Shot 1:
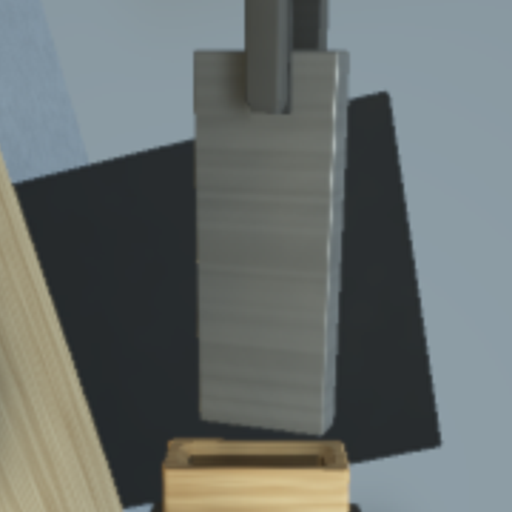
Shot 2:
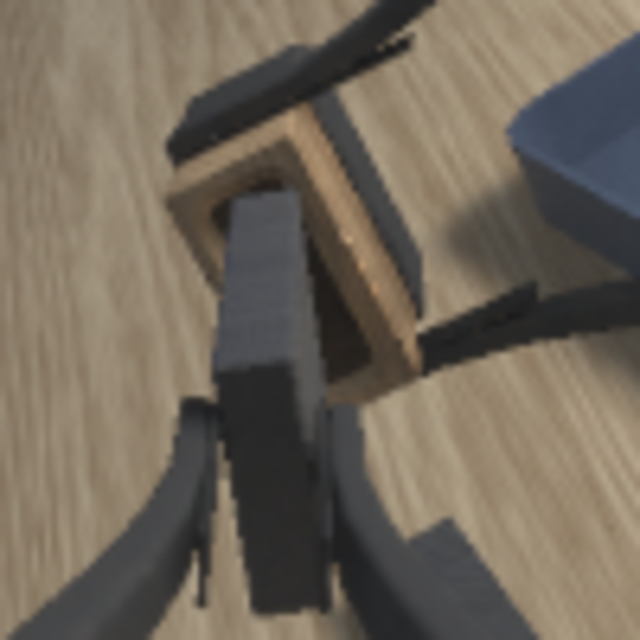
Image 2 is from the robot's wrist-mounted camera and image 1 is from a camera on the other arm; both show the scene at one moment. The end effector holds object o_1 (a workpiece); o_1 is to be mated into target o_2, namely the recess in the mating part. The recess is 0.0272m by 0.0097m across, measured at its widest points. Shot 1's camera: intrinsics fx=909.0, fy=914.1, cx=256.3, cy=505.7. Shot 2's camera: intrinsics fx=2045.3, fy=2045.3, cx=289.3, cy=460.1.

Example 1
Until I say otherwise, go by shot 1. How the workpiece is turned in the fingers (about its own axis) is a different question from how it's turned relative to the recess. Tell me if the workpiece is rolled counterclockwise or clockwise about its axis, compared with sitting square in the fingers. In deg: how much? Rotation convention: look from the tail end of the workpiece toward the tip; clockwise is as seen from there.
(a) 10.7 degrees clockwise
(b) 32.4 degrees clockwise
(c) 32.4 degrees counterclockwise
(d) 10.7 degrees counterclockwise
d
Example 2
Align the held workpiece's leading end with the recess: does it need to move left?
Yes
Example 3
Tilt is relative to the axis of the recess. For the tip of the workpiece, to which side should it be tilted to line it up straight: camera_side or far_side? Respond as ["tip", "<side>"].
["tip", "camera_side"]
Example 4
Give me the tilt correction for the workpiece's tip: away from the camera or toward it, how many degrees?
Toward the camera, 2.2°
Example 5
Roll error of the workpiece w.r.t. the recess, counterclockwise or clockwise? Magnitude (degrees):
Clockwise, 19.5 degrees
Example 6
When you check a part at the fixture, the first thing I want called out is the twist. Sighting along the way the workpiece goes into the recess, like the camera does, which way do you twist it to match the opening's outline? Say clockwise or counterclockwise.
counterclockwise
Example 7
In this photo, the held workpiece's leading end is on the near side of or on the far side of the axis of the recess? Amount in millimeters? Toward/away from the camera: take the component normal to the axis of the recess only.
Far side, 0.6 mm
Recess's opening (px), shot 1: (256, 454)
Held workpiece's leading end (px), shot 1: (266, 422)
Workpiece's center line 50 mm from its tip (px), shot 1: (269, 145)
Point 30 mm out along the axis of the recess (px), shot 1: (257, 299)
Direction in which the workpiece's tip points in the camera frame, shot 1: [-0.01, 0.91, 0.42]
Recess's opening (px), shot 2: (292, 290)
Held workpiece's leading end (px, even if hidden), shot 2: (279, 294)
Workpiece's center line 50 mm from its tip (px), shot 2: (274, 436)
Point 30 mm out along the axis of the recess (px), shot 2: (283, 370)
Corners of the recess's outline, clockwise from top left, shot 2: (205, 212), (276, 176), (378, 366), (309, 399)
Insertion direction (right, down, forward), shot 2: [0.04, -0.37, 0.93]
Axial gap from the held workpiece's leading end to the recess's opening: 6.3 mm
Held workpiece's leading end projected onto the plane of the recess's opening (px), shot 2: (281, 279)
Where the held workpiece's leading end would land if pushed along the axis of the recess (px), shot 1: (265, 453)
